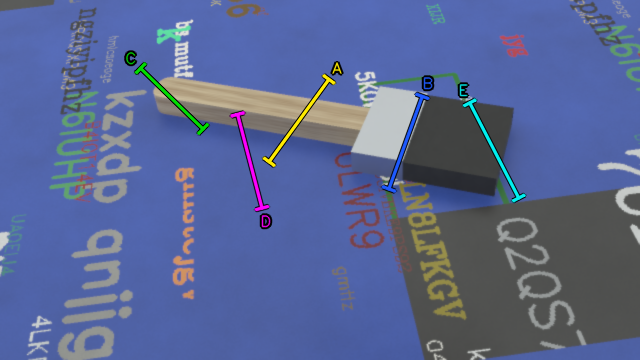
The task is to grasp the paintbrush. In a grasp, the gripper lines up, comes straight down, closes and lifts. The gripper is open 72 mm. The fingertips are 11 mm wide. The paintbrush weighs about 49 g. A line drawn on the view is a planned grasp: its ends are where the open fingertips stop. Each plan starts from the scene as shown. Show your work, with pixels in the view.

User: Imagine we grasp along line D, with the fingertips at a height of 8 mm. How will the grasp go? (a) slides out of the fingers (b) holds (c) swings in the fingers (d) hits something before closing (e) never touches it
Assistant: Open fingertips: [237, 114] and [261, 208]
Way in: a finger hits the paintbrush at [246, 107].
Answer: d

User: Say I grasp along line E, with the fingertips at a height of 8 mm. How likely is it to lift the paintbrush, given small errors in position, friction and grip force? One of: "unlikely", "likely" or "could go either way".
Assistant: Open fingertips: [469, 102] and [518, 197]
Way in: clear.
The fingers overlap it by 4 mm from their tips.
They meet a corner or a slope.
That's too steep for friction to hold.
Answer: unlikely
